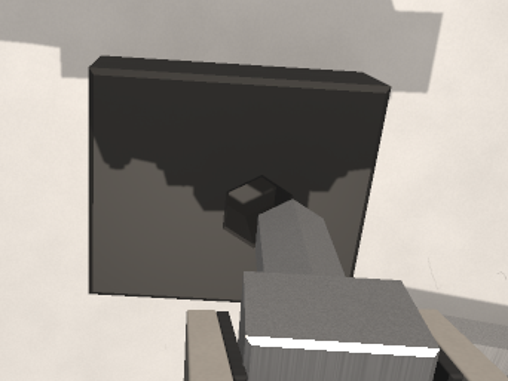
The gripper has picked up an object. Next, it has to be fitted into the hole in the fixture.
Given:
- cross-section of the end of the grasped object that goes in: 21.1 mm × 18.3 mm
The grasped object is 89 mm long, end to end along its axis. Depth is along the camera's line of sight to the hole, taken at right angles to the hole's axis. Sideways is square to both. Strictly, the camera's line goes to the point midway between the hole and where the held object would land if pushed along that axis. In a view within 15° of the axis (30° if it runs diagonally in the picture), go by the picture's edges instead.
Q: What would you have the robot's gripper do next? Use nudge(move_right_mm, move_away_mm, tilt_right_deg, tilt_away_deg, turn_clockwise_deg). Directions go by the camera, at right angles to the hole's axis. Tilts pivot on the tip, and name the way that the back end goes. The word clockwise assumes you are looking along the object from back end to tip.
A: nudge(-6.1, -3.4, 4, 2, 2)
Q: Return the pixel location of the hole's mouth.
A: (257, 212)
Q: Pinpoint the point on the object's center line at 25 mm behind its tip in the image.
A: (296, 268)
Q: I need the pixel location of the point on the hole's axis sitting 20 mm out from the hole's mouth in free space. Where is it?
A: (265, 235)
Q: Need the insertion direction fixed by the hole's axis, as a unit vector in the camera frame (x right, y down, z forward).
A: [0.01, -0.44, 0.90]
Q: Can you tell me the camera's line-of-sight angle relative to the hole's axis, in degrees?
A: 20
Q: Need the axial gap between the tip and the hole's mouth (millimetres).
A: 18
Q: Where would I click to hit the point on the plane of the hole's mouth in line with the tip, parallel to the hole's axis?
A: (279, 214)
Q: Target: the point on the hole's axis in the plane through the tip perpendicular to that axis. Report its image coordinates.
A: (264, 232)
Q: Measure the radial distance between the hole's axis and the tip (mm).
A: 7
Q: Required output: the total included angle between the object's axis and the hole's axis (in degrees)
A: 4
